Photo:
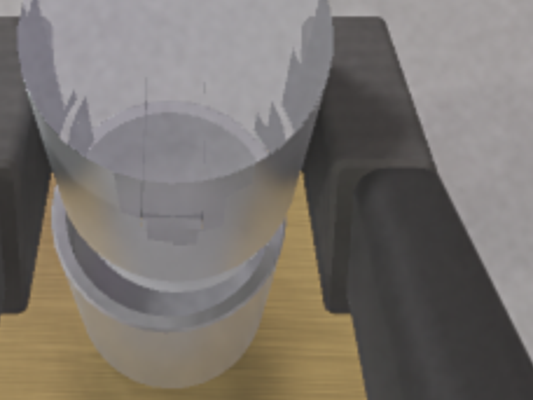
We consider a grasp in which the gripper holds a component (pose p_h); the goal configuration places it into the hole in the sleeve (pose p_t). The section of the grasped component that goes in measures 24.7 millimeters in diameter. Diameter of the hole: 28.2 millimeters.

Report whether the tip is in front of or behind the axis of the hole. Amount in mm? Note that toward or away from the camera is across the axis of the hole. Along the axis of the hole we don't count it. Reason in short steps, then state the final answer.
Tip at (177, 193), hole at (169, 209)
Gap along the axis ≈ 14.4 mm
Pushed straight in, it lands at (178, 224)
Its miss has a component of 15.2 px toward the viewer
Scale that way ≈ 7.29 px/mm
Offset = 15.2 / 7.29 = 2.1 mm
Answer: In front, 2.1 mm
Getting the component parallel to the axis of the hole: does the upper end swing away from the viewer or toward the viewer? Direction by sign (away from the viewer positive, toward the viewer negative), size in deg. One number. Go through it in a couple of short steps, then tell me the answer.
Tip at (177, 193)
30 mm back along its center line: (176, 104)
If it were straight, that would be at (176, 104)
The difference has a component of 0.0 px away from the viewer
At about 9.27 px/mm, that's 0.0 / 9.27 = 0.0 mm
Its upper end leans asin(0.0 / 30) = 0° that way
Answer: 0
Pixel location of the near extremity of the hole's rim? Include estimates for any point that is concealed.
(171, 316)
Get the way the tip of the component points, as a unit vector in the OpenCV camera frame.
[0.00, 0.49, 0.87]
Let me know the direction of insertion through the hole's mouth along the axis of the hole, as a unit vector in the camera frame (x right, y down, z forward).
[0.00, 0.49, 0.87]
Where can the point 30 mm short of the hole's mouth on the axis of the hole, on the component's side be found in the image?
(166, 134)
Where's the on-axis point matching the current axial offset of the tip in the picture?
(167, 177)
